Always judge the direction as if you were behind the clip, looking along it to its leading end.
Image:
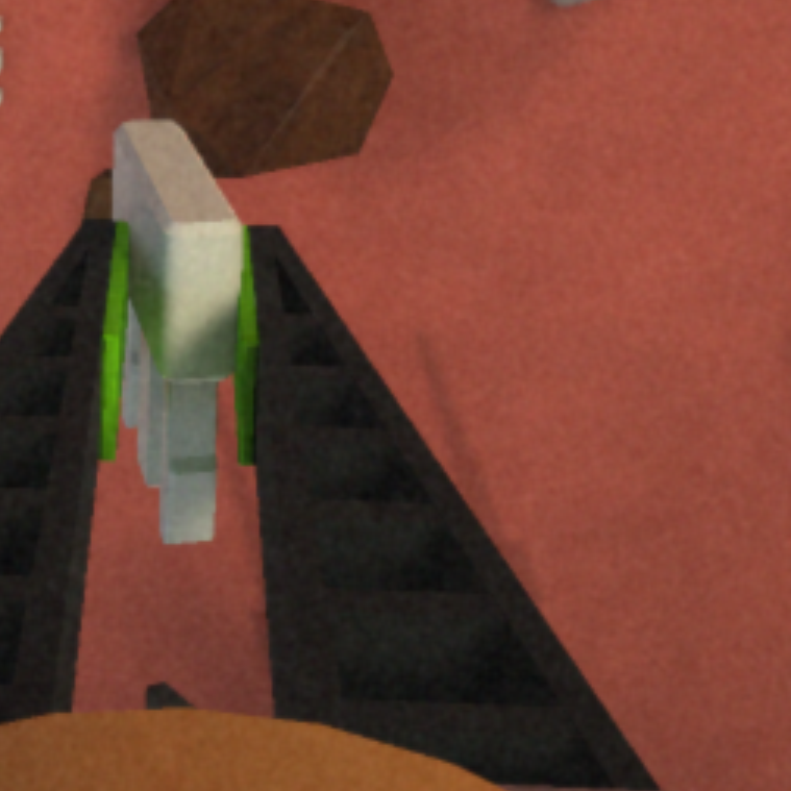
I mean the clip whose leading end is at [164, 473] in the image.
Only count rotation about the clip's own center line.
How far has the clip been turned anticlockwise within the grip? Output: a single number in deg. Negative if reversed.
13
